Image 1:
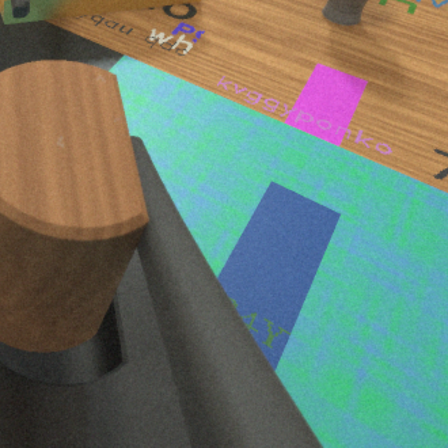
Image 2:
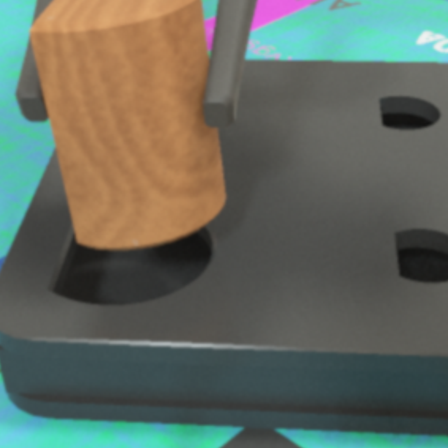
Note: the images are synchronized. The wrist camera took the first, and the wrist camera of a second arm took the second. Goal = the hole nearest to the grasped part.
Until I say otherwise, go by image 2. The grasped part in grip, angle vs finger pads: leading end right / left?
right
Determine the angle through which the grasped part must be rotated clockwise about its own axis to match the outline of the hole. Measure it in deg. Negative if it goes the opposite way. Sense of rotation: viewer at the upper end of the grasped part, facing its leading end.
+1
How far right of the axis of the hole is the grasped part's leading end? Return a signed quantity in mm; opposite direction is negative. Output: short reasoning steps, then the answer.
Leading end at (140, 210), hole at (122, 245)
Gap along the axis ≈ 8.7 mm
Pushed straight in, it lands at (144, 246)
Its miss has a component of 21.6 px right
Scale that way ≈ 4.91 px/mm
Offset = 21.6 / 4.91 = 4.4 mm
Answer: +4.4
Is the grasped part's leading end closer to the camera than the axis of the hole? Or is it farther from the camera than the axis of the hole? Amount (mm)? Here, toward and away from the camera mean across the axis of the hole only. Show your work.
Image 2: leading end at (140, 210), hole at (122, 245)
Image 1: leading end at (36, 264), hole at (57, 288)
Let g be the gap along the axis, d the offset away from image 2's camera, and s the offset to the right in image 2
s ≈ 4.4 mm
In image 2 it looks 6.5 mm out along the axis: 0.82 g + 0.57 d - 0.01 s = 6.5
In image 1 it looks 4.0 mm out along the axis: 0.52 g - 0.8 d - 0.3 s = 4.0
Solving: g = 8.7 mm, d = -1.0 mm
Answer: closer, 1.0 mm
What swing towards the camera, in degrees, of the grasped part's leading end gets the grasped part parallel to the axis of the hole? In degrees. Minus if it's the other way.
-7
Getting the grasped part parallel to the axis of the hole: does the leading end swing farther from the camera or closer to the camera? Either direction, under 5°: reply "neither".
farther
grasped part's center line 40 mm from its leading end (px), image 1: (69, 138)
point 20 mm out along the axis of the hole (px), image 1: (62, 228)
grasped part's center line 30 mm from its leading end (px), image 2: (113, 60)
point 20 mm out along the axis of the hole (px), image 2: (112, 159)
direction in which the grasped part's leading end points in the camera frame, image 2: [0.11, 0.82, 0.56]
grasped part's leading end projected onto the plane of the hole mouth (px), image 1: (35, 288)
